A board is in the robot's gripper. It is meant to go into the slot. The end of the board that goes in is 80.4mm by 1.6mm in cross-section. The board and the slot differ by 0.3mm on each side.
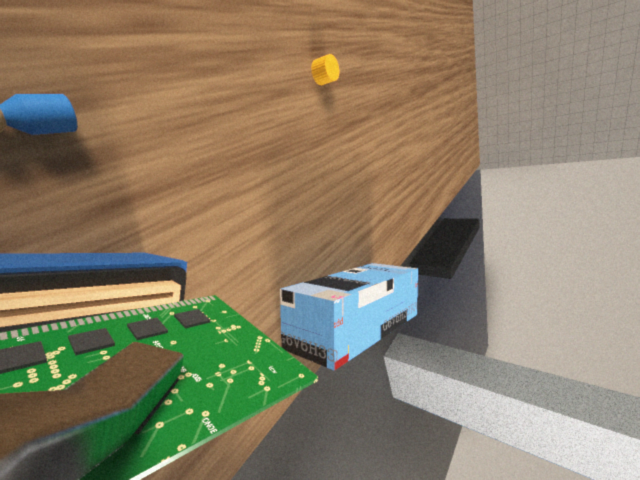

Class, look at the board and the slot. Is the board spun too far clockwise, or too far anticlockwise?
anticlockwise
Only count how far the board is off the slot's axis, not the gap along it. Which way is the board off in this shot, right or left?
It's off to the right.
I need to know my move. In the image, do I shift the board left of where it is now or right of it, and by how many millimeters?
Left of it, 10 mm
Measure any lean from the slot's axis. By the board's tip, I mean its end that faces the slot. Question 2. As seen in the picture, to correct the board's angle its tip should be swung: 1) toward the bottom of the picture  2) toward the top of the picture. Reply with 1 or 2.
1
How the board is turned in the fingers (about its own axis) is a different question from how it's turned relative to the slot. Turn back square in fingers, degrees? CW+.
+5°
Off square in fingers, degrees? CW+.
-5°
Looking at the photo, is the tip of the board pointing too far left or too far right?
It's pointing too far right.
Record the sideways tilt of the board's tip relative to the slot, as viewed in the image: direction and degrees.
Right, 3°
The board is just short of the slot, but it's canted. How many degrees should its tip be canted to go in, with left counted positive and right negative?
+3°
